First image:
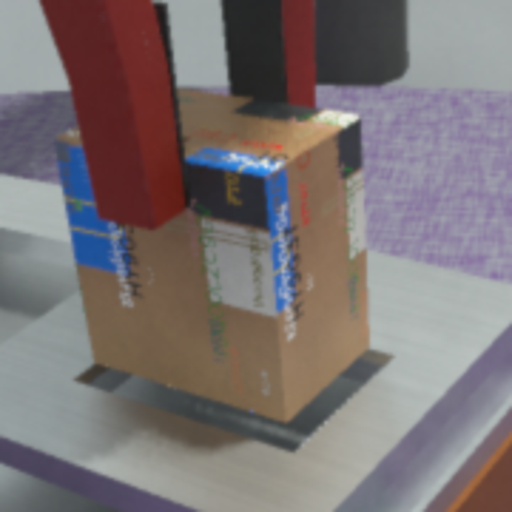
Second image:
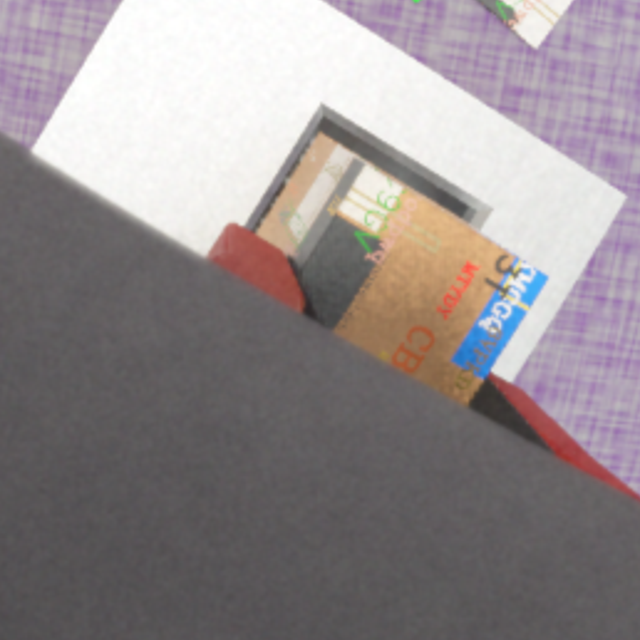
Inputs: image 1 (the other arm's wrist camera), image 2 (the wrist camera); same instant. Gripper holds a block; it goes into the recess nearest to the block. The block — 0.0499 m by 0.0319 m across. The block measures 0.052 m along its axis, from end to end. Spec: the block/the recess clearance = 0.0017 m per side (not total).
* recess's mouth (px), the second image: (328, 285)
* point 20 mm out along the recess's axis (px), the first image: (222, 284)
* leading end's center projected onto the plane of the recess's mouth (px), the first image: (231, 363)
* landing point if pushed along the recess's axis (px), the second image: (319, 287)
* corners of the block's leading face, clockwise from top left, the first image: (97, 363), (184, 299), (367, 348), (286, 423)
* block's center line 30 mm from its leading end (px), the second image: (343, 331)
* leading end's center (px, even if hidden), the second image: (320, 290)
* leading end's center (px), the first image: (230, 355)
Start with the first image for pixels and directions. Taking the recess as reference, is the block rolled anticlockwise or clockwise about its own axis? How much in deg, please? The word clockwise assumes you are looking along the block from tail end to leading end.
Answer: 0°
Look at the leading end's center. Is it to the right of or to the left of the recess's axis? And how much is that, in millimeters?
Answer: 0 mm
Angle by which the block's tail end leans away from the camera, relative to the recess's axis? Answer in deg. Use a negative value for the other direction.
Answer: 0
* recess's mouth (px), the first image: (232, 367)
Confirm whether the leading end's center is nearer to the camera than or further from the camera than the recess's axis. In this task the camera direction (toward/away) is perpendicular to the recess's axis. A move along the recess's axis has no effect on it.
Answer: further
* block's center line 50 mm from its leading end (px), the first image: (206, 136)
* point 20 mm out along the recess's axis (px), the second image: (343, 311)
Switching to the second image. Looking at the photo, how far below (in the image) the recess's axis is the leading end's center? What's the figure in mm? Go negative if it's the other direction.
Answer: 0
